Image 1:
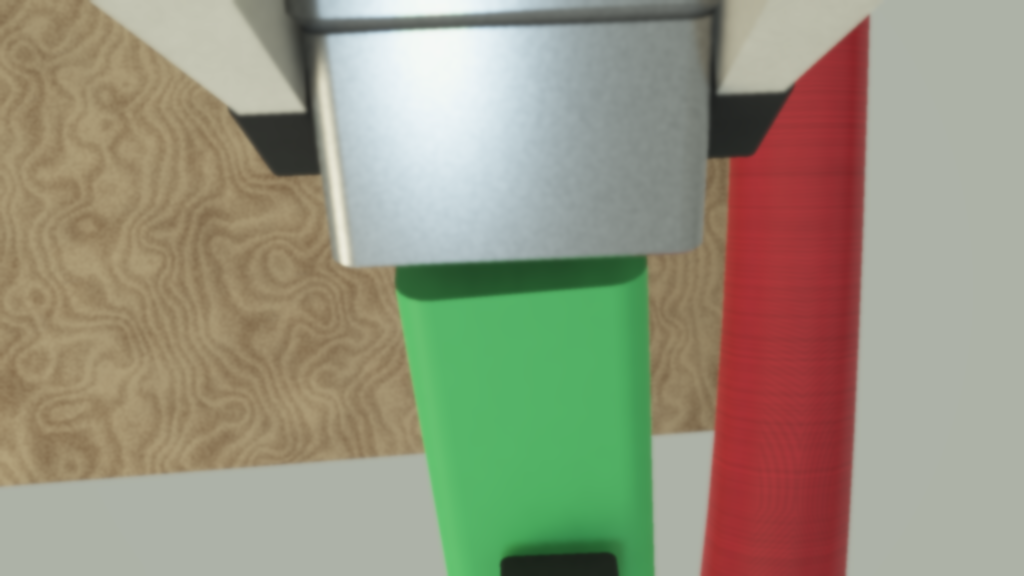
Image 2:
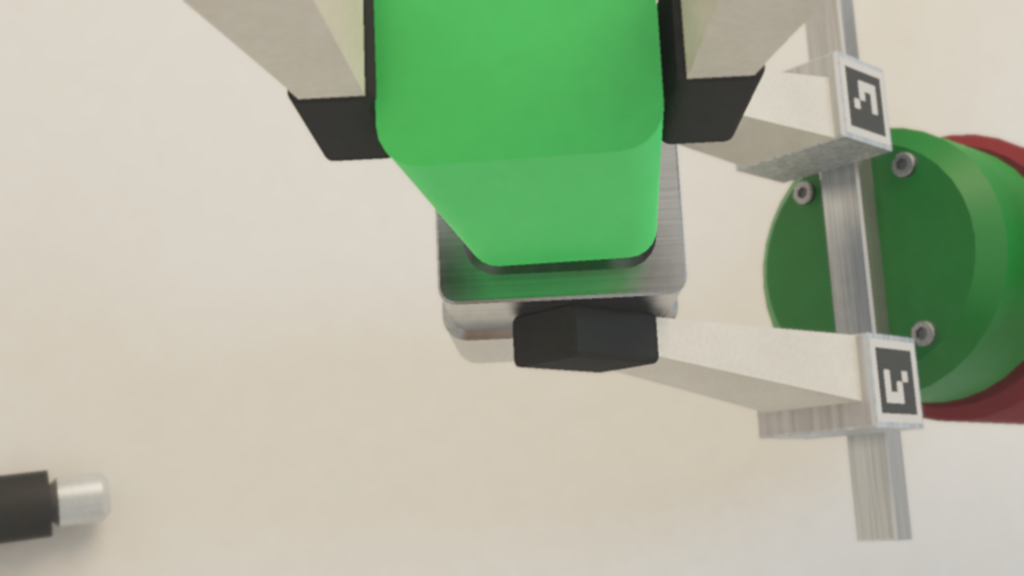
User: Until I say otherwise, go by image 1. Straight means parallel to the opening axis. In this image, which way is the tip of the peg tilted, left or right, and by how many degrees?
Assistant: Left, 3 degrees

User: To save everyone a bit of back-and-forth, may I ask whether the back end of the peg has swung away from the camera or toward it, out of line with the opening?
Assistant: Away

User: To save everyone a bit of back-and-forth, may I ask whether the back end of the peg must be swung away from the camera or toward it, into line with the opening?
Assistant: Toward

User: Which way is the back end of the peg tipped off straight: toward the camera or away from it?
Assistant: The back end is tipped away from the camera.
